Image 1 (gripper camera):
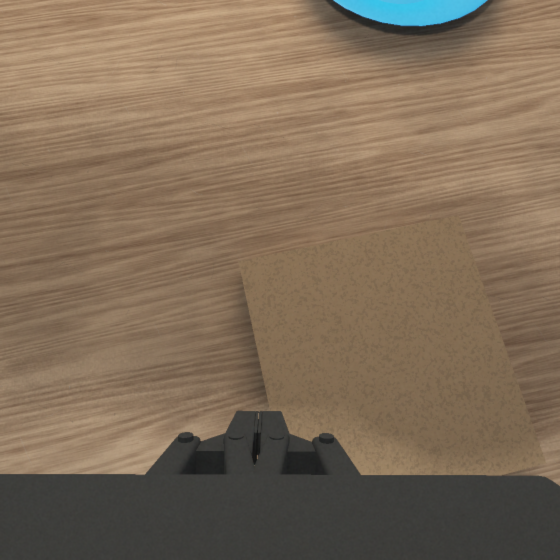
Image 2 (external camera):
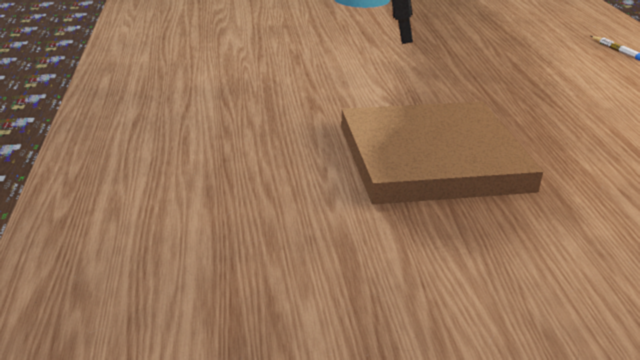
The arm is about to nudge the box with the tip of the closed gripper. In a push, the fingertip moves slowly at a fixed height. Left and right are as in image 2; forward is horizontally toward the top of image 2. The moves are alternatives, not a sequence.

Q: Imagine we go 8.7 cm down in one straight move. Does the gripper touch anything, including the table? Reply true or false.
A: true

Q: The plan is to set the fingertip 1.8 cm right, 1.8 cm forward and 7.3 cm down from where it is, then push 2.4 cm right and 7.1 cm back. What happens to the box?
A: It slides, and turns clockwise by about 15° (seen from above).

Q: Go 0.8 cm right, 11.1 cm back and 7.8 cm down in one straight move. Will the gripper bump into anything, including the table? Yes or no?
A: Yes

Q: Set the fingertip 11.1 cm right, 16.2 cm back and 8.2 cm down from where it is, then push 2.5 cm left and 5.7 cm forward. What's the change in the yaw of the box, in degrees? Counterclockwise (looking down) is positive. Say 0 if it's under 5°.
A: 14

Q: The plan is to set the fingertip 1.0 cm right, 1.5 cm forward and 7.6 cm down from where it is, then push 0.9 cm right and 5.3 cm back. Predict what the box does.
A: It slides along with almost no turn.

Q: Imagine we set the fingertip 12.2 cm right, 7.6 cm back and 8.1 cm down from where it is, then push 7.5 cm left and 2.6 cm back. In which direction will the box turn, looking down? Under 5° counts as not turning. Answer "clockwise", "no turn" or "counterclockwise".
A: clockwise

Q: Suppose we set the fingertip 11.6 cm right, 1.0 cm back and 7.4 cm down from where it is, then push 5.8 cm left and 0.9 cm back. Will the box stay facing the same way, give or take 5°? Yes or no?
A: No

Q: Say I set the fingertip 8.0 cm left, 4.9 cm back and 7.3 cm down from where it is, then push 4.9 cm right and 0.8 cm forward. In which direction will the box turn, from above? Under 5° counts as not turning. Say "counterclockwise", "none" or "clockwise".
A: clockwise

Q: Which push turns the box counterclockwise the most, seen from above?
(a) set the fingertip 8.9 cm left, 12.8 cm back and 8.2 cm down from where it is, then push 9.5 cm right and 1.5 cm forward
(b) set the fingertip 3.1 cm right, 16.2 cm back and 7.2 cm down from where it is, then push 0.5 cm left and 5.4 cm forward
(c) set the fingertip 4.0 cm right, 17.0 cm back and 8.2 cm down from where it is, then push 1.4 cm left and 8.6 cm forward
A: (a)

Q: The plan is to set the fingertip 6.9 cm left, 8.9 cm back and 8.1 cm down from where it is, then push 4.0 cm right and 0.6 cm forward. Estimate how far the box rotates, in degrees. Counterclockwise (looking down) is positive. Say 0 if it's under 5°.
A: 0
